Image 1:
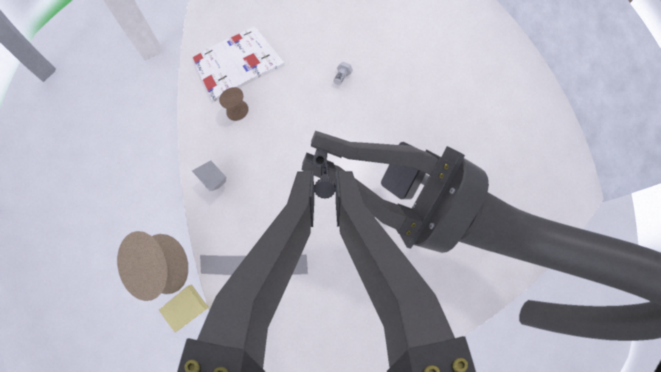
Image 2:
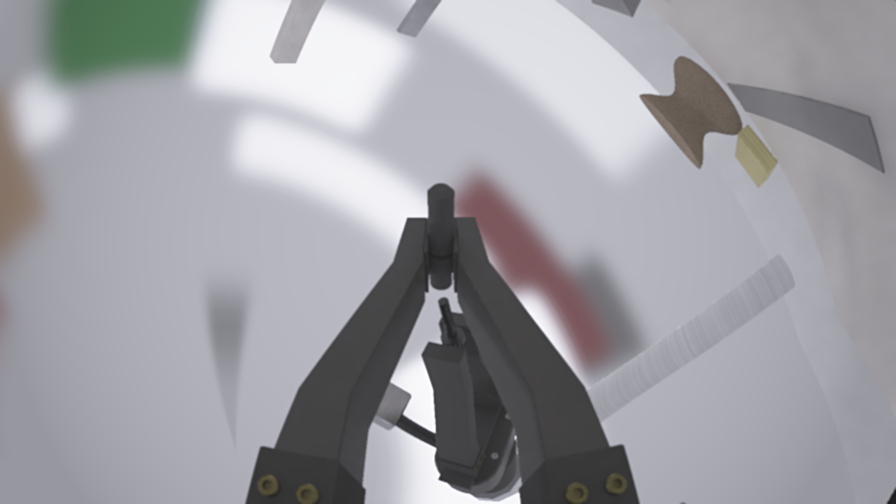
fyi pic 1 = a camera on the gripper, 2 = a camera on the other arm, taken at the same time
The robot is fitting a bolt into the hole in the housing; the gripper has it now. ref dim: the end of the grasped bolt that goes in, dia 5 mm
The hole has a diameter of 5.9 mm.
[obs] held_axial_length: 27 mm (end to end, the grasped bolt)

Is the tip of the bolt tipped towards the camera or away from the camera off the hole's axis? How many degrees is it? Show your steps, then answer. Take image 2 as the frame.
Tip at [443, 300]
20 mm back along its center line: [451, 330]
If it were straight, that would be at [443, 327]
The difference has a component of 3.7 px towards the camera
At about 1.7 px/mm, that's 3.7 / 1.7 = 2.2 mm
Its back end leans asin(2.2 / 20) = 6° that way, so its tip points away from the camera
Answer: away, 6 degrees
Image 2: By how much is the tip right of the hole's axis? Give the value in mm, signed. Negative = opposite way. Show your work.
Tip at [443, 300], hole at [441, 282]
Gap along the axis ≈ 7.0 mm
Pushed straight in, it lands at [443, 289]
Its miss has a component of 1.8 px right
Scale that way ≈ 2.39 px/mm
Offset = 1.8 / 2.39 = 0.8 mm
Answer: +0.8
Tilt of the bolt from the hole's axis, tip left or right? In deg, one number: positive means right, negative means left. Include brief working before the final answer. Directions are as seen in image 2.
Tip at [443, 300]
20 mm back along its center line: [451, 330]
If it were straight, that would be at [443, 327]
The difference has a component of 8.0 px right
At about 2.11 px/mm, that's 8.0 / 2.11 = 3.8 mm
Its back end leans asin(3.8 / 20) = 11° that way, so its tip points left
Answer: -11
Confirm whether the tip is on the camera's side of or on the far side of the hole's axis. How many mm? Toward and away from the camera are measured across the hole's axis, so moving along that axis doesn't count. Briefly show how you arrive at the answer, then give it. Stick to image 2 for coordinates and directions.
Image 2: tip at [443, 300], hole at [441, 282]
Image 1: tip at [324, 166], hole at [320, 160]
Let g be the gap along the axis, d the offset away from image 2's camera, and s the offset to the right in image 2
s ≈ 0.8 mm
In image 2 it looks 7.6 mm out along the axis: 0.69 g - 0.72 d = 7.6
In image 1 it looks 3.6 mm across the axis (right is positive): -0.98 d - 0.21 s = 3.6
Solving: g = 7.0 mm, d = -3.8 mm
Answer: camera's side, 3.8 mm
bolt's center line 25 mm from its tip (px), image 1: [324, 188]
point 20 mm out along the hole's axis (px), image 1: [318, 169]
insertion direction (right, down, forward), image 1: [0.02, -0.33, 0.94]
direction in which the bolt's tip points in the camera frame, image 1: [-0.01, -0.53, 0.85]
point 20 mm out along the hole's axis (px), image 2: [441, 312]
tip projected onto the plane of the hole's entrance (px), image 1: [325, 163]
